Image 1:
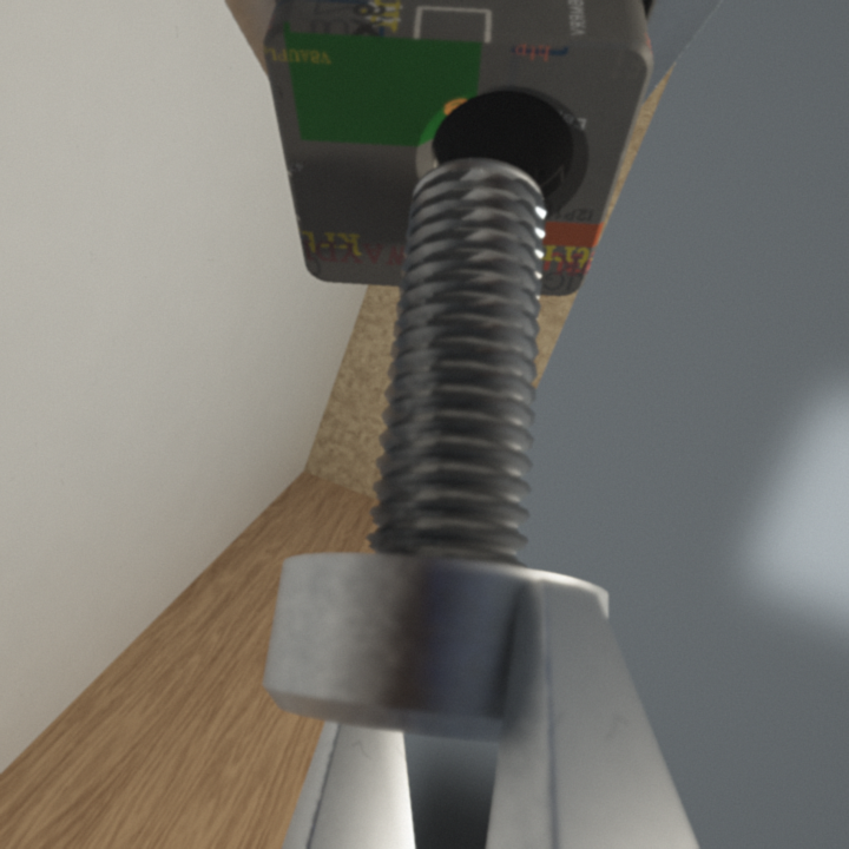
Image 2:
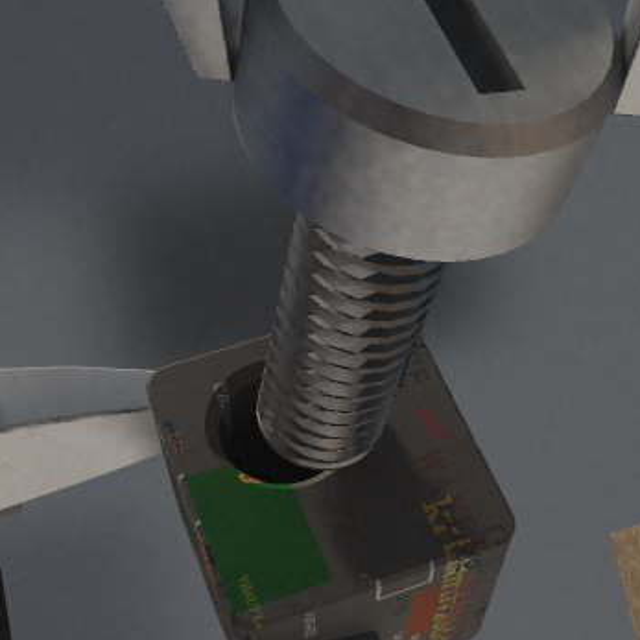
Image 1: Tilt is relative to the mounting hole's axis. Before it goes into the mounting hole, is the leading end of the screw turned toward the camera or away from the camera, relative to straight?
toward

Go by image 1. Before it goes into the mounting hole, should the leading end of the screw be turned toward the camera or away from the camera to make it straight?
away

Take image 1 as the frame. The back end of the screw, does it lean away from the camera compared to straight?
Yes

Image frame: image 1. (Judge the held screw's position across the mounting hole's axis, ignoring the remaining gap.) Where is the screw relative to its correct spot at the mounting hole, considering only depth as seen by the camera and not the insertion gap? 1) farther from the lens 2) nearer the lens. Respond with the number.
1

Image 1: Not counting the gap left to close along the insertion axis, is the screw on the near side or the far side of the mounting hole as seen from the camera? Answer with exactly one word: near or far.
far

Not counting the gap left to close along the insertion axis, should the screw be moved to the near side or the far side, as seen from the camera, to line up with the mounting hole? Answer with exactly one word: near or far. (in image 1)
near

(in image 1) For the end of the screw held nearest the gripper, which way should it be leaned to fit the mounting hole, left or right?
right

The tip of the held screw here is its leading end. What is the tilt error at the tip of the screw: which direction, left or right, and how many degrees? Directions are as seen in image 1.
Right, 3°

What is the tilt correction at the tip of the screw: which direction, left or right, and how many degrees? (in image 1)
Left, 3°

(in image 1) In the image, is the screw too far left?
Yes
